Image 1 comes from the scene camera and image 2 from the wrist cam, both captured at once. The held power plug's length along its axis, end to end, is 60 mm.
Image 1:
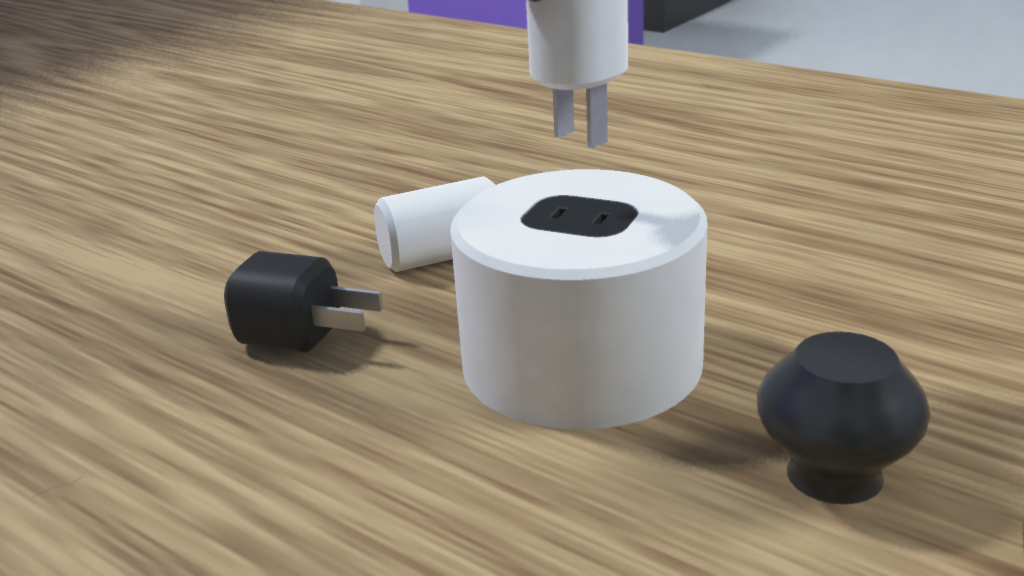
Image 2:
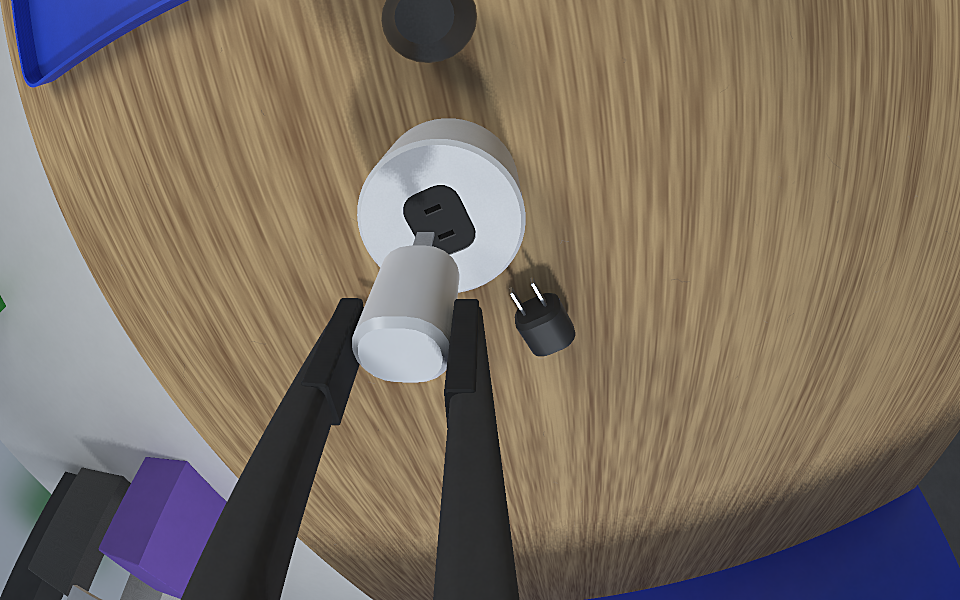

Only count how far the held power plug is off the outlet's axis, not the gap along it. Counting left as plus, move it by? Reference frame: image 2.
-2 mm
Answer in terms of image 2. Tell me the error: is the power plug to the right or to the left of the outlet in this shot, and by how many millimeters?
To the left, 2 millimeters
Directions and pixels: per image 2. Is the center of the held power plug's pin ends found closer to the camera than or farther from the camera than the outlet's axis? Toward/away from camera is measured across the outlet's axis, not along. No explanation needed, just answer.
Farther
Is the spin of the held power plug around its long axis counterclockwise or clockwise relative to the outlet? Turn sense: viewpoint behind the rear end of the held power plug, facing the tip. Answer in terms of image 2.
Clockwise
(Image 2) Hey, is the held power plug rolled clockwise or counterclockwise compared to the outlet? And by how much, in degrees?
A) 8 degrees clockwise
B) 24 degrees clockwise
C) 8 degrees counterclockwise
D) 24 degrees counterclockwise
B
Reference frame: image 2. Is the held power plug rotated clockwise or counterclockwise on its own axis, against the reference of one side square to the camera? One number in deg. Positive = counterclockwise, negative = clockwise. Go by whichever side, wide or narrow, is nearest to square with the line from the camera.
+17
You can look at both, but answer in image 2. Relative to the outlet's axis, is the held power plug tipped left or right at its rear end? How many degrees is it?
0 degrees
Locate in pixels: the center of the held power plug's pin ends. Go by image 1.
[580, 140]
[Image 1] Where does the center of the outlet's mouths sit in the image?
[579, 215]
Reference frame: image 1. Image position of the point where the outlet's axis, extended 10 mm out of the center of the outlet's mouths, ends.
[578, 182]
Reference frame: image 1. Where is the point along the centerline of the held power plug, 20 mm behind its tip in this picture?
[578, 68]
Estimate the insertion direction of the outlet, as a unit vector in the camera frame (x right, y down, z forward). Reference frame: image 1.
[0.05, 0.88, 0.46]
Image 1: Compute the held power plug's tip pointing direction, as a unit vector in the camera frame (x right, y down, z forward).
[0.05, 0.88, 0.46]
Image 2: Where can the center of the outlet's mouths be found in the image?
[439, 222]
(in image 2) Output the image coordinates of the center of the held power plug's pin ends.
[427, 248]
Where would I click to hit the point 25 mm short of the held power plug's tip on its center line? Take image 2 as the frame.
[417, 284]
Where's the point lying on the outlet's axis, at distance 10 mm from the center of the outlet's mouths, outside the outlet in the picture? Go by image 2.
[436, 232]
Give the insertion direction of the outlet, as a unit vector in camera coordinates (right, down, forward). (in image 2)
[0.02, -0.54, 0.84]
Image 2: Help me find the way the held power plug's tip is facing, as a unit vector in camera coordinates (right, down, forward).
[0.02, -0.54, 0.84]
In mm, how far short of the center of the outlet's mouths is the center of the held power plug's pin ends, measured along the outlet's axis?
21 mm
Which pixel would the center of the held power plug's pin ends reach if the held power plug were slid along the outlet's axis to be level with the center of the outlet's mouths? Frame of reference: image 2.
[433, 225]
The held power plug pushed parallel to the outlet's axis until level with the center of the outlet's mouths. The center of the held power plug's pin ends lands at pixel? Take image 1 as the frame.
[582, 211]
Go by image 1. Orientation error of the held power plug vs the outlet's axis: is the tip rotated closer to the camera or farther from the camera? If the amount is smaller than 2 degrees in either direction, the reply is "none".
none
